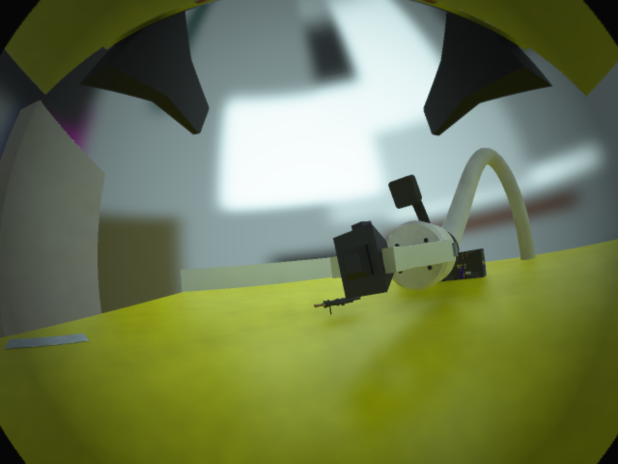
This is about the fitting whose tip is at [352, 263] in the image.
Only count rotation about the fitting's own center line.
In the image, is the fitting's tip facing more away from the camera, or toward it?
toward

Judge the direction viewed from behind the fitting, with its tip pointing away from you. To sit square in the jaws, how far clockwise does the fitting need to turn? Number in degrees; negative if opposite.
-6
